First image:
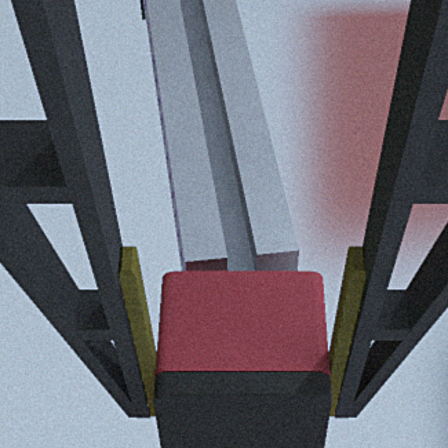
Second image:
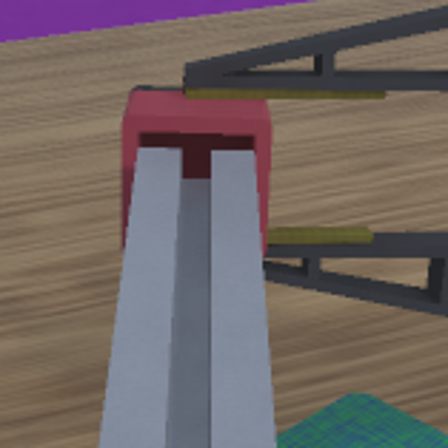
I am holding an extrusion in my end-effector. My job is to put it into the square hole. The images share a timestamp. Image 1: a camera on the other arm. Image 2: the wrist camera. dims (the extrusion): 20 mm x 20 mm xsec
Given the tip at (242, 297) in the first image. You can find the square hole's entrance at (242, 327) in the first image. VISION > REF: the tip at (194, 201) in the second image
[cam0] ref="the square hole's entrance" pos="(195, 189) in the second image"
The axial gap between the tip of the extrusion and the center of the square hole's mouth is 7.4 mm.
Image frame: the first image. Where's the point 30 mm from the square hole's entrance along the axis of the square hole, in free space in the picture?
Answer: (242, 214)
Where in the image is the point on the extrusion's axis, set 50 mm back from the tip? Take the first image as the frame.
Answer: (210, 129)
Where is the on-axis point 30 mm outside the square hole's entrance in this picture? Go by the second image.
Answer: (193, 242)
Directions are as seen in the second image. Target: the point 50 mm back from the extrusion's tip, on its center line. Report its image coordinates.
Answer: (190, 350)
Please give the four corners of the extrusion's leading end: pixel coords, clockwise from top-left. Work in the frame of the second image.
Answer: (138, 147), (254, 150), (248, 253), (137, 250)
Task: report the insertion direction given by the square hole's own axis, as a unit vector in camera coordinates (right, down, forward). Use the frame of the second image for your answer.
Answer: [-0.01, -0.39, 0.92]
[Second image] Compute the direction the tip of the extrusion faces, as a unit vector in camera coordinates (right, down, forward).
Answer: [-0.01, -0.52, 0.85]
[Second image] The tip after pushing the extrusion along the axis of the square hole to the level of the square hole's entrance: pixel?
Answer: (195, 189)
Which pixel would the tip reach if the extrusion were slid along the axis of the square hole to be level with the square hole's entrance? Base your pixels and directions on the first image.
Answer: (242, 327)
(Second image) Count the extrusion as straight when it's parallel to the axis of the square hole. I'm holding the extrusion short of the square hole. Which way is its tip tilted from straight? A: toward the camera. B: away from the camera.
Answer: A
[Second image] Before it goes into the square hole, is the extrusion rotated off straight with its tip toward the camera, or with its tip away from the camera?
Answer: It's rotated with its tip toward the camera.
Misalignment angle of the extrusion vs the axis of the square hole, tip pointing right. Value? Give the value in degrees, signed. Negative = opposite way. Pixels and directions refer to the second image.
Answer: 0
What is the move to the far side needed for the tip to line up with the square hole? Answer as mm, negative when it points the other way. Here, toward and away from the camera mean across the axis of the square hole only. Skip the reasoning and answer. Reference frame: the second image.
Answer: 0
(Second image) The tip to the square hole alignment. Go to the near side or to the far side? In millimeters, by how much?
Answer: 0 mm
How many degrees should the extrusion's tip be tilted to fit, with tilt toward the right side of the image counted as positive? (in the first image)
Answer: -8°
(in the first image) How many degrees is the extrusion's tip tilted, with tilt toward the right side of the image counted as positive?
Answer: 8°
